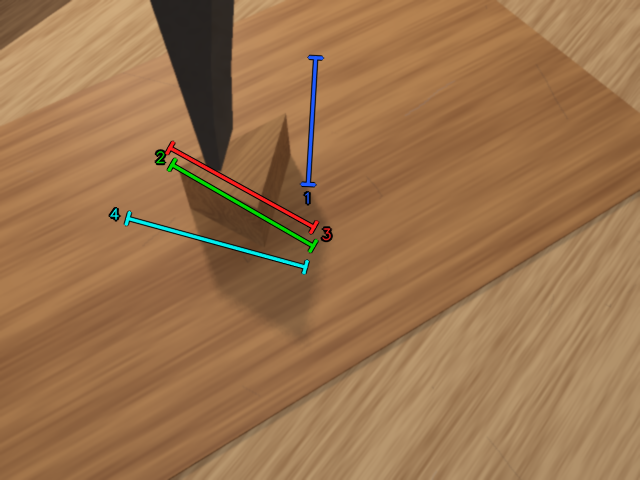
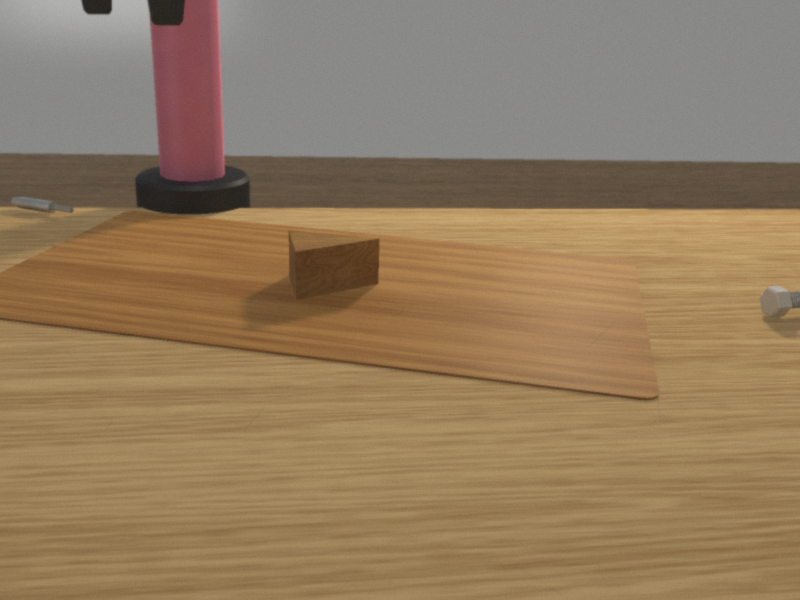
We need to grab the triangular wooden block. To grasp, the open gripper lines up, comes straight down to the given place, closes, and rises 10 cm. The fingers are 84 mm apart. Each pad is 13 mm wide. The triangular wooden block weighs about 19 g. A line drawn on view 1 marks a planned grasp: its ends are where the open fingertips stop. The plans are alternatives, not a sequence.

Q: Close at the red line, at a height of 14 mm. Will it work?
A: Yes.

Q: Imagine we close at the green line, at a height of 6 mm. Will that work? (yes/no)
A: yes

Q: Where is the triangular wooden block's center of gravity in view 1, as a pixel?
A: (245, 182)
